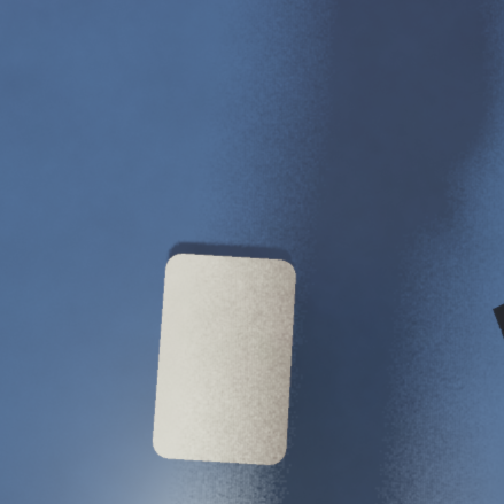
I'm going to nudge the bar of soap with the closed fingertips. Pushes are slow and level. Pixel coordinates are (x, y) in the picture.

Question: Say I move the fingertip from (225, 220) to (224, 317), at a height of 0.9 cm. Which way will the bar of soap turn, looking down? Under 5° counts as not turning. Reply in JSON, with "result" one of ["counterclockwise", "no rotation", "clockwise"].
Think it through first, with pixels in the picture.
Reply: In the picture, it goes mostly down.
The center of mass is at (225, 358).
The push's line passes through the center of mass.
Pushing down, through the center of mass, slides it with almost no turn.
Answer: {"result": "no rotation"}
